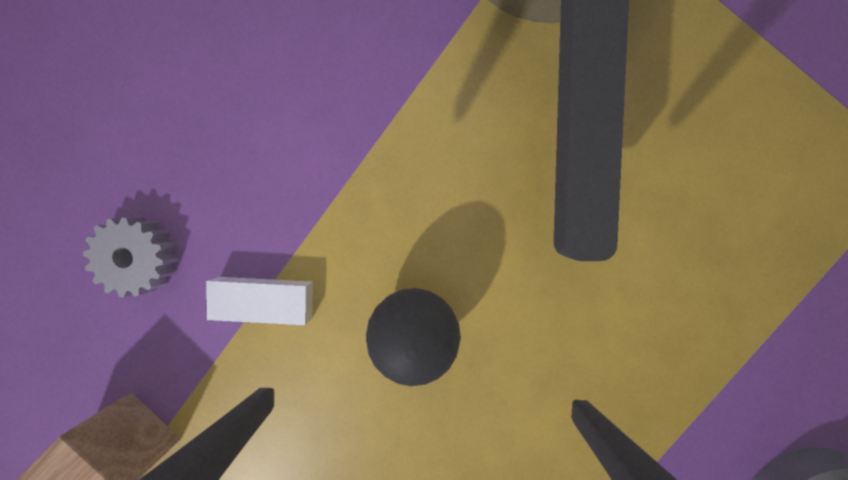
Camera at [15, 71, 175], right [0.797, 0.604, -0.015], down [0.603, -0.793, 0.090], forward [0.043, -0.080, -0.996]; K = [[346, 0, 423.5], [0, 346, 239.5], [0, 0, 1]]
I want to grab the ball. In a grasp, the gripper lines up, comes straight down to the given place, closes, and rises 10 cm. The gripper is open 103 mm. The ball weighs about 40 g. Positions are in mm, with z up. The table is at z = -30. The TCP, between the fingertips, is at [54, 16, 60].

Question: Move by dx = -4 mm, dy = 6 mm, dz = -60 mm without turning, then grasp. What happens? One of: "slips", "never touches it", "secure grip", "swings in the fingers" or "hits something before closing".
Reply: secure grip

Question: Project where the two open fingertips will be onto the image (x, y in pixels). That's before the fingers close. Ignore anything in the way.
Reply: [325, 320] and [524, 328]

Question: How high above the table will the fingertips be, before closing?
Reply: 30 mm
